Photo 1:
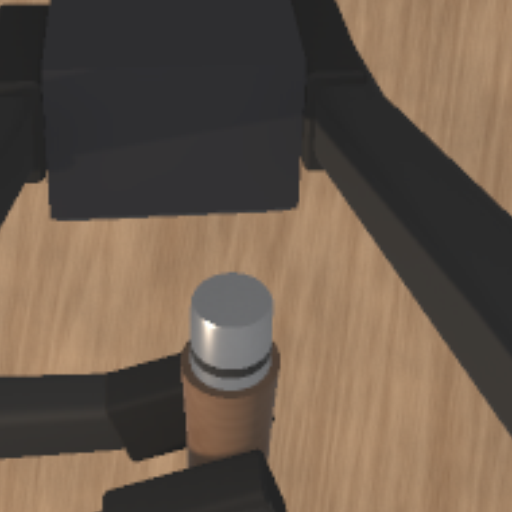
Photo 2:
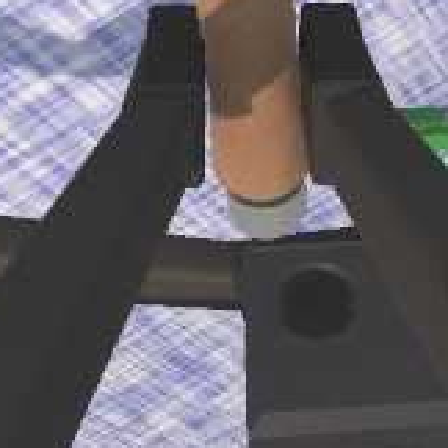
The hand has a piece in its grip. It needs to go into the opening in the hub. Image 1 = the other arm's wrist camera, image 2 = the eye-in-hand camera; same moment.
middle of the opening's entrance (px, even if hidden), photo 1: (200, 173)
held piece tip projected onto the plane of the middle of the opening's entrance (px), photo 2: (272, 279)
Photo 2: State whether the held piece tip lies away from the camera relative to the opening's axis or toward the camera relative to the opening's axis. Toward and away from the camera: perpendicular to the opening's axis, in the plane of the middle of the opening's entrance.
away
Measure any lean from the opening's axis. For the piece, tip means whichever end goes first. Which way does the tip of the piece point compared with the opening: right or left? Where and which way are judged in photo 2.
Right
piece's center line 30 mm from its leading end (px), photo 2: (249, 40)
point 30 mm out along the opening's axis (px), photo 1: (198, 352)
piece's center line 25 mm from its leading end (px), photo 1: (228, 445)
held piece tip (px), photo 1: (232, 299)
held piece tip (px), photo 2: (268, 207)
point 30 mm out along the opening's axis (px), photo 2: (311, 150)
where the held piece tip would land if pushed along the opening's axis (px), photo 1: (234, 202)
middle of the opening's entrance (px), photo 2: (315, 300)
